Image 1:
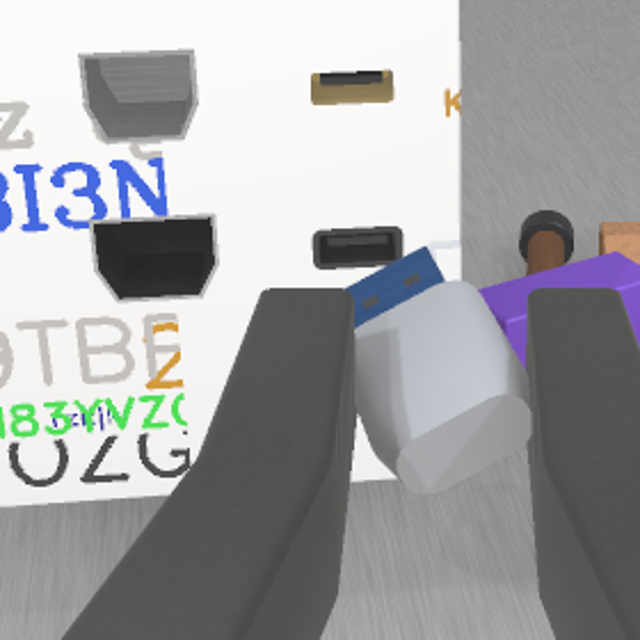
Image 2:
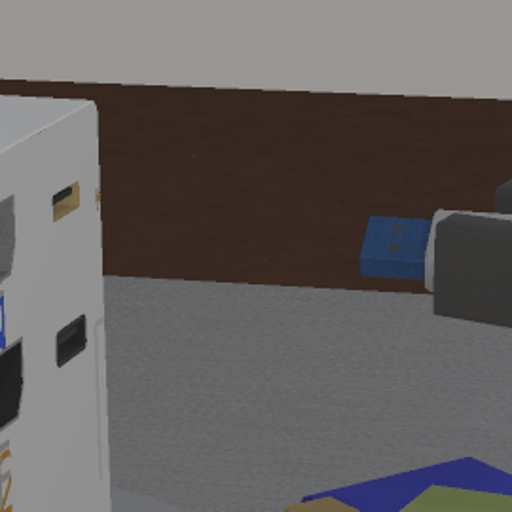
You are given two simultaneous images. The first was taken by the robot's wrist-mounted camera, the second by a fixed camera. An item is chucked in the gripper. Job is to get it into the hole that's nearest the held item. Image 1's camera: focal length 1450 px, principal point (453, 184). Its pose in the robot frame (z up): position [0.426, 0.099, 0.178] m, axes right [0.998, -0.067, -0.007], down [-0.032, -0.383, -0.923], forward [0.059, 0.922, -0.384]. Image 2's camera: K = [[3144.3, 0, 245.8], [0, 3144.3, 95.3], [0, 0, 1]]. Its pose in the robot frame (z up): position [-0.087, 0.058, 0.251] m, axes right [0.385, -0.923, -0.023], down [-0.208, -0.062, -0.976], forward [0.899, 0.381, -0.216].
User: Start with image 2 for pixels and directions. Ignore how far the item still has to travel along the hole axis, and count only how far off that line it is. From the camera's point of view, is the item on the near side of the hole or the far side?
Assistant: The far side.
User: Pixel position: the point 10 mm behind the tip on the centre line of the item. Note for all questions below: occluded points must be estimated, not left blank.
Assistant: (419, 249)
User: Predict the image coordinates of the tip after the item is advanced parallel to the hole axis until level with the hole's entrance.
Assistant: (69, 224)
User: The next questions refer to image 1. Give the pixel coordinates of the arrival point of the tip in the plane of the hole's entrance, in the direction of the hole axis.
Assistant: (360, 116)
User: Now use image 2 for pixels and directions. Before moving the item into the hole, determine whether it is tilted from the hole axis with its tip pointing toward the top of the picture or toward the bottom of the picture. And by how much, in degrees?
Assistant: 0°
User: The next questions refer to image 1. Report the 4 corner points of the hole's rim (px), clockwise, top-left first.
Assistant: (310, 73), (393, 69), (394, 102), (311, 105)
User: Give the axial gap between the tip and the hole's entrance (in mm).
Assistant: 58.1 mm
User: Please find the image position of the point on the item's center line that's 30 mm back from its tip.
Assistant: (455, 422)
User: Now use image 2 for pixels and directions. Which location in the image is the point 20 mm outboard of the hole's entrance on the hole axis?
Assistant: (166, 208)
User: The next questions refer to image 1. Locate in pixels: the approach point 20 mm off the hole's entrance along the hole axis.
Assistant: (359, 133)
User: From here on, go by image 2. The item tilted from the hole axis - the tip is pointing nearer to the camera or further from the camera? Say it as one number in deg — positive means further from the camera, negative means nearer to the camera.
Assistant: -9
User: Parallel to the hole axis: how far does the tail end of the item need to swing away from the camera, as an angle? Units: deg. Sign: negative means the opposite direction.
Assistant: -9
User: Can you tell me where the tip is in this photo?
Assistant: (365, 245)
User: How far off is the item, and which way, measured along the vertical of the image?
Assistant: 4.2 mm toward the bottom
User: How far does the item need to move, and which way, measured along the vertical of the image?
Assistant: 4.2 mm toward the top
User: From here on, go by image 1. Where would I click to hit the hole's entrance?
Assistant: (352, 87)
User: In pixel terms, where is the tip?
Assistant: (388, 282)
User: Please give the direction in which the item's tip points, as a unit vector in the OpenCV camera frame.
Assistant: [-0.26, -0.41, 0.88]
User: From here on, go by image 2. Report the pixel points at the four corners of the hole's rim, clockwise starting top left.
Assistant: (52, 195), (78, 179), (79, 206), (53, 223)
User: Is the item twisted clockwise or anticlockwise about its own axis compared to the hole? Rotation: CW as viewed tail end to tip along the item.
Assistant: anticlockwise
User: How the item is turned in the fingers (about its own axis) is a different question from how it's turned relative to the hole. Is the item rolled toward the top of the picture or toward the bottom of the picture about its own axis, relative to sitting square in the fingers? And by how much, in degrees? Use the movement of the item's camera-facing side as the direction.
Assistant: down, 24°
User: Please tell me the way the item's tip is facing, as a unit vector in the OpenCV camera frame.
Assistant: [-0.98, -0.06, 0.19]
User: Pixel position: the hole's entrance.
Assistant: (66, 201)
